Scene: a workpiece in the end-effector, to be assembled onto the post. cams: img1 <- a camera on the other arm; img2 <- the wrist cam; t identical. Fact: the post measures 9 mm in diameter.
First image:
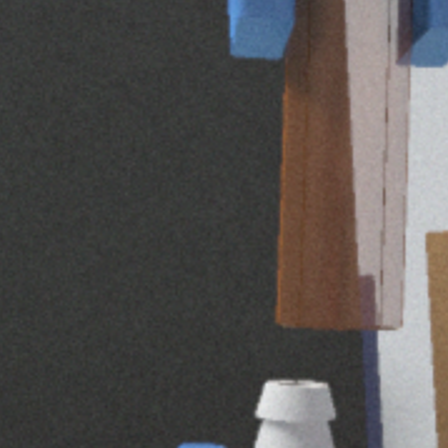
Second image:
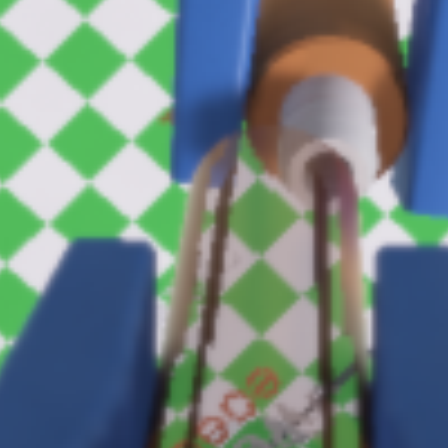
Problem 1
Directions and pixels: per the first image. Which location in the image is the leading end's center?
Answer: (339, 326)

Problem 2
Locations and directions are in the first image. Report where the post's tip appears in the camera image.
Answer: (296, 384)

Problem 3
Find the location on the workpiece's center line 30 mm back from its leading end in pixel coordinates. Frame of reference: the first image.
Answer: (348, 66)

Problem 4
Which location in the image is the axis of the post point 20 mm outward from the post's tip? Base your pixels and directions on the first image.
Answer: (303, 208)

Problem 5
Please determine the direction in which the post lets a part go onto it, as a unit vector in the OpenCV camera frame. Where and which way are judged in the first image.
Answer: [-0.04, 1.00, -0.05]

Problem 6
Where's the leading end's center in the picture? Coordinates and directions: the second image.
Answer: (273, 205)

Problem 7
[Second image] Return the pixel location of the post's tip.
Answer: (328, 176)

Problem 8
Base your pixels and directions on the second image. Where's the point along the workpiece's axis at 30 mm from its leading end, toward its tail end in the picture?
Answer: (263, 373)

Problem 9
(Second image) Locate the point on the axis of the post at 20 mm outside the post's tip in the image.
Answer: (329, 271)

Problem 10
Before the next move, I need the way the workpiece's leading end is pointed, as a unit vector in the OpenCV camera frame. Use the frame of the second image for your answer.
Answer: [0.02, -0.19, 0.98]

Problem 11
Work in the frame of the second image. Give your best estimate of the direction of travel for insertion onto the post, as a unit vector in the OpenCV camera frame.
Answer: [0.02, -0.19, 0.98]

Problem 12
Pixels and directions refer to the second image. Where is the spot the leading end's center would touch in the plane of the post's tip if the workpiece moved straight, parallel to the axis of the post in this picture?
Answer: (274, 176)

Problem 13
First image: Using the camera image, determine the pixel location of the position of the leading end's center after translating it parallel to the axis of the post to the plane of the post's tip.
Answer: (337, 385)

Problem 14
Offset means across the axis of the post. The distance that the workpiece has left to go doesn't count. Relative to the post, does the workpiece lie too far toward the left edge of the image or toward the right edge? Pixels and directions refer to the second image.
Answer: It lies too far toward the left edge.

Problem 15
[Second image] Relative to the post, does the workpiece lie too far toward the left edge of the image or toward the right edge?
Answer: It lies too far toward the left edge.

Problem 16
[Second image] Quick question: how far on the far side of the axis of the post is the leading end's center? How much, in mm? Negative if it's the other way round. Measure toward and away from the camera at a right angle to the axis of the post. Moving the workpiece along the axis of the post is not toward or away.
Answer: +0.1

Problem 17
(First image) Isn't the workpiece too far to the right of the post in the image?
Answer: Yes

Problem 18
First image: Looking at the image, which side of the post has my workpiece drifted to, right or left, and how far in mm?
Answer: Right, 4.6 mm
